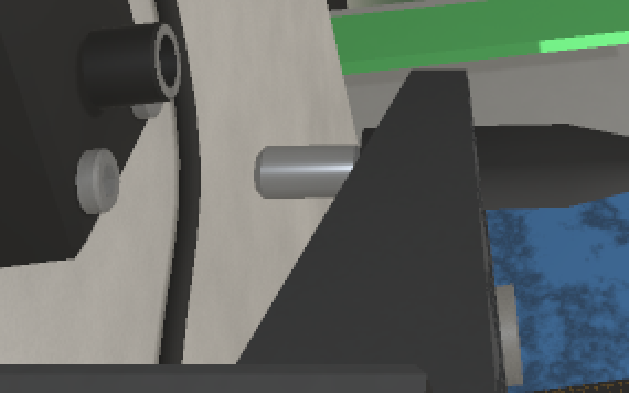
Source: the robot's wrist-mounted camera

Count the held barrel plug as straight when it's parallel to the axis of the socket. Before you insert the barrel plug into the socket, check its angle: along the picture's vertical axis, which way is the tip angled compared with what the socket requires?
Up
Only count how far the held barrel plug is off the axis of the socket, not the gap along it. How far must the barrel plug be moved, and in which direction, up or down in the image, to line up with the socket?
13 mm up
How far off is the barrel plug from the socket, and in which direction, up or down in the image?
13 mm down
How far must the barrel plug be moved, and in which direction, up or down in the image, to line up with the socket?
13 mm up
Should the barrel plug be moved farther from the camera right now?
Yes
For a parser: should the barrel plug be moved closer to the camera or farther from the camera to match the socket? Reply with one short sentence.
It should be moved farther from the camera.
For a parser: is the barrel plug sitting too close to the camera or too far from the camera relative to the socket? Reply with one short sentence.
It is too close to the camera.
